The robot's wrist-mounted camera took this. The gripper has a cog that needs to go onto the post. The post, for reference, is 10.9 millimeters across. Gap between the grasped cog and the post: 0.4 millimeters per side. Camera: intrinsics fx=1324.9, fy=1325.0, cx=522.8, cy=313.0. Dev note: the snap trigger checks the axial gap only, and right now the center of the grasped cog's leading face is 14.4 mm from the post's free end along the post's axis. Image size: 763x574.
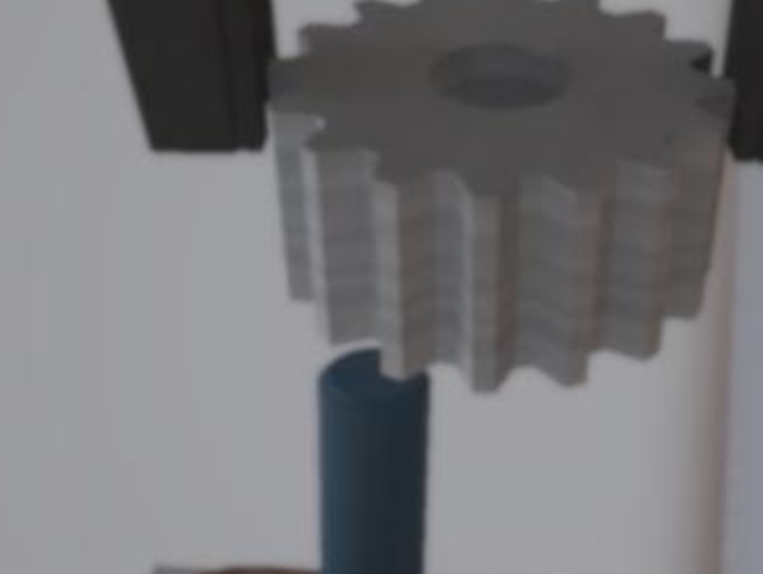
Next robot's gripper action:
Swing the cog's back end 2.4° right and 6.3° away from the camera, pivoting on its leading end. Move the cog 11 mm left and 2 mm away from the camera. Then push it straight on.
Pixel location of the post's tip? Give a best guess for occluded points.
(374, 371)
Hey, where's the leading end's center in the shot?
(497, 256)
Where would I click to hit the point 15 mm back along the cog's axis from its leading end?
(500, 105)
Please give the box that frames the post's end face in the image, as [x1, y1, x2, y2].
[328, 347, 421, 398]
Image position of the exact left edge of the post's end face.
(328, 370)
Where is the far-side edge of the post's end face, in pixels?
(377, 347)
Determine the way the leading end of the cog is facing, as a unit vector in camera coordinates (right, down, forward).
[-0.03, 0.80, 0.60]
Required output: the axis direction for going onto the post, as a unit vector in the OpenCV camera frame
[-0.07, 0.86, 0.51]
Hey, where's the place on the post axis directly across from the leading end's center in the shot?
(376, 238)
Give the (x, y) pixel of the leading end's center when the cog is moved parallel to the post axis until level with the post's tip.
(488, 389)
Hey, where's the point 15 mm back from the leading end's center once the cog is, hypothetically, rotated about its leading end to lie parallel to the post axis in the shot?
(507, 97)
